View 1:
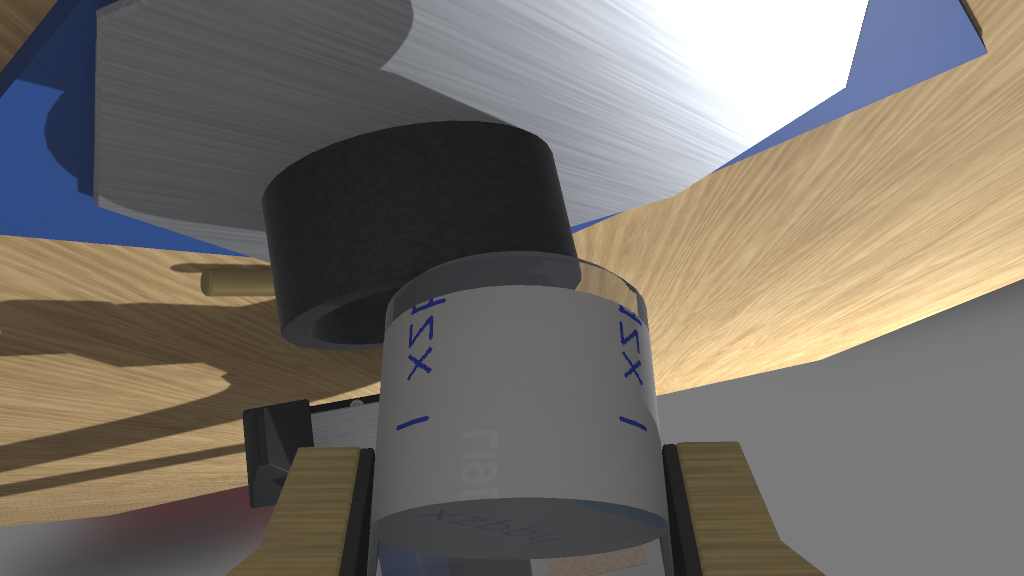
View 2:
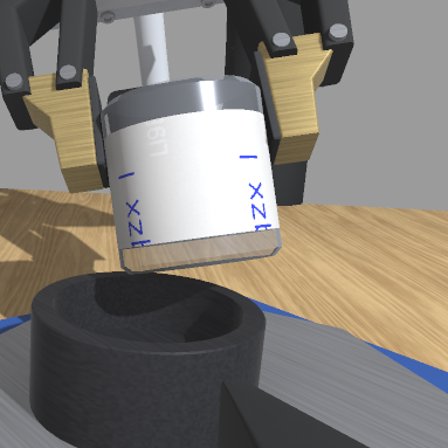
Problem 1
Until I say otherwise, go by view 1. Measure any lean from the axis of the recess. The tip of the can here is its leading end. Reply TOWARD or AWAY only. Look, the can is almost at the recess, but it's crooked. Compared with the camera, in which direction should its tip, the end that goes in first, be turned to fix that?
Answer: TOWARD
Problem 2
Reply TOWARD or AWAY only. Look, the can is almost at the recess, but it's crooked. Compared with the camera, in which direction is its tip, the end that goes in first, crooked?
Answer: AWAY
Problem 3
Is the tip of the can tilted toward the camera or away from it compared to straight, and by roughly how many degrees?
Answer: Away from the camera, 15°
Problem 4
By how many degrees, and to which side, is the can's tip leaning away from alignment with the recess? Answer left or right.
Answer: 11 degrees, right
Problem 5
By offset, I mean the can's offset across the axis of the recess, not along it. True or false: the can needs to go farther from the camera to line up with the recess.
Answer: True
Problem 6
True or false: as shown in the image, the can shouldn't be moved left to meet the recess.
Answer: False
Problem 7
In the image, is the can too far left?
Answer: No
